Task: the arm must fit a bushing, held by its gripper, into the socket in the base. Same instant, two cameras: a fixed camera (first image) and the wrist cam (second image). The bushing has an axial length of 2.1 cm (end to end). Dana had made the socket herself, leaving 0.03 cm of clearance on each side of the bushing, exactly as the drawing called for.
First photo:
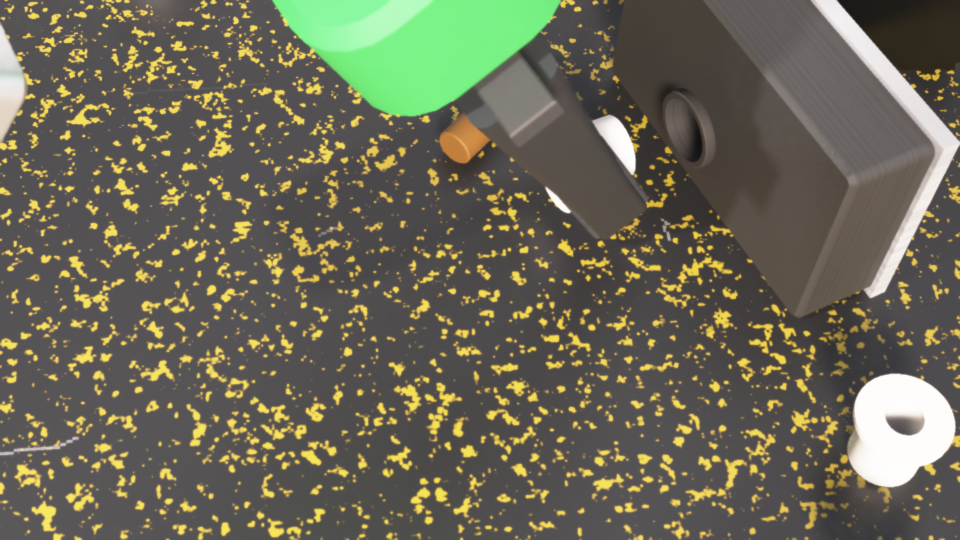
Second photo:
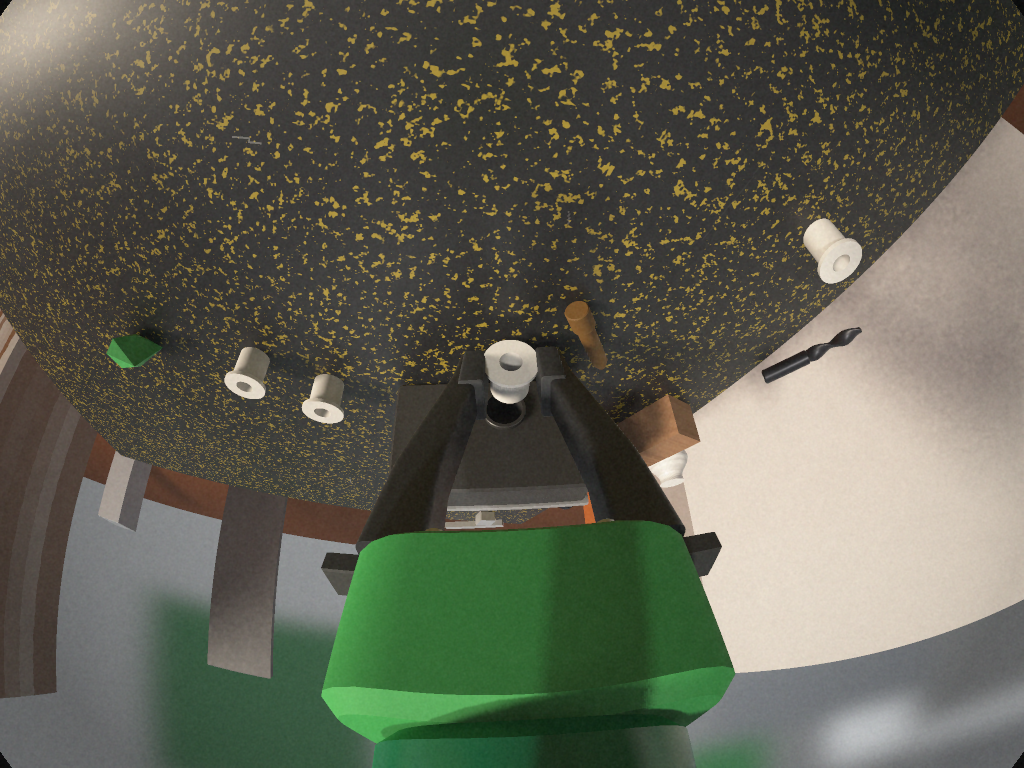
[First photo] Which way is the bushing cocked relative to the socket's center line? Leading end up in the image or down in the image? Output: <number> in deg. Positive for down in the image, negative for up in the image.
+1.2
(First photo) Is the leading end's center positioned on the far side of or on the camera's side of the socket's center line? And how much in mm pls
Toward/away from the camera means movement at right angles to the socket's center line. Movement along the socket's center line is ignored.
Far side, 1.3 mm
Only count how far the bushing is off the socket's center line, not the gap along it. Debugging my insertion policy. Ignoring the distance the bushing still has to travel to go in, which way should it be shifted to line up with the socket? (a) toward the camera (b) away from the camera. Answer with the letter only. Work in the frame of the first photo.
a
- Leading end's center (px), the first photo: [618, 146]
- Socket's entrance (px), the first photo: [683, 130]
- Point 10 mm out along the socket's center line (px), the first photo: [654, 141]
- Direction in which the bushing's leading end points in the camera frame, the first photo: [0.90, -0.34, 0.28]
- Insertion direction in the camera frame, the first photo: [0.89, -0.36, 0.30]
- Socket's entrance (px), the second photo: [504, 407]
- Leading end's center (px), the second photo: [509, 386]
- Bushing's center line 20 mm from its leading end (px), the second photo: [510, 362]
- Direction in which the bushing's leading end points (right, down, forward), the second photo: [-0.03, 0.56, 0.83]
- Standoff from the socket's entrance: 20.3 mm
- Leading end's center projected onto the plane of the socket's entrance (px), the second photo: [509, 407]
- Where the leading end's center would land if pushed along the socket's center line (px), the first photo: [678, 123]
